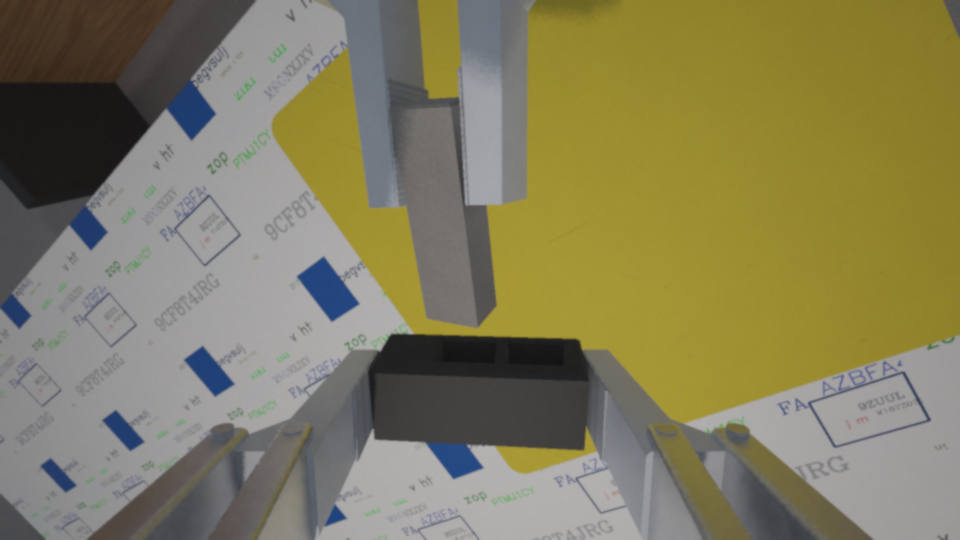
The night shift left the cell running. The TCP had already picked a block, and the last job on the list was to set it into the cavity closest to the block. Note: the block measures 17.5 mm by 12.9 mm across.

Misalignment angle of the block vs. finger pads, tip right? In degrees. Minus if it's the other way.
-3
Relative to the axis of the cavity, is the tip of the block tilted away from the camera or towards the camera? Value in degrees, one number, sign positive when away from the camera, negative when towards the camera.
6
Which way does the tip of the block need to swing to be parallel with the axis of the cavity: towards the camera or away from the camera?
towards
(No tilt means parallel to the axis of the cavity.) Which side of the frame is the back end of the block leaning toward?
Left
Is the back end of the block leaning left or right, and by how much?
Left, 5°
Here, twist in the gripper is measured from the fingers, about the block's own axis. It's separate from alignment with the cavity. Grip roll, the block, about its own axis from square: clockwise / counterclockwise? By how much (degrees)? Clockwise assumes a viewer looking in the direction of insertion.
6° clockwise
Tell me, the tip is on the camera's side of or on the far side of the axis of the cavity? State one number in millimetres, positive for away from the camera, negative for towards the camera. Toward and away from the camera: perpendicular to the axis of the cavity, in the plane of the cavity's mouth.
-2
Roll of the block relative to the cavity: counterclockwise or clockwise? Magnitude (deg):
22° clockwise
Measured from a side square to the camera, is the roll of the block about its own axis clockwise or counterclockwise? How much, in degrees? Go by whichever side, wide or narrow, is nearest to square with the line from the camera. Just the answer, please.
33° clockwise
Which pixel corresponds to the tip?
[462, 313]
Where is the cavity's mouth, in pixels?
[466, 350]
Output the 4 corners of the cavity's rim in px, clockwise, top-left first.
[442, 339], [496, 340], [494, 362], [434, 360]
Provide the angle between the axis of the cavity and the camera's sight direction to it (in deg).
61
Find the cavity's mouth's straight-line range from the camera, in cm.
15.3 cm
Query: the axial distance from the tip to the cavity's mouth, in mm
14
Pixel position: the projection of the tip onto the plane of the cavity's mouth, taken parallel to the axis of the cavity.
[463, 354]
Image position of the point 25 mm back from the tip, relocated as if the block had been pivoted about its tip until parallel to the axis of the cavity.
[459, 234]
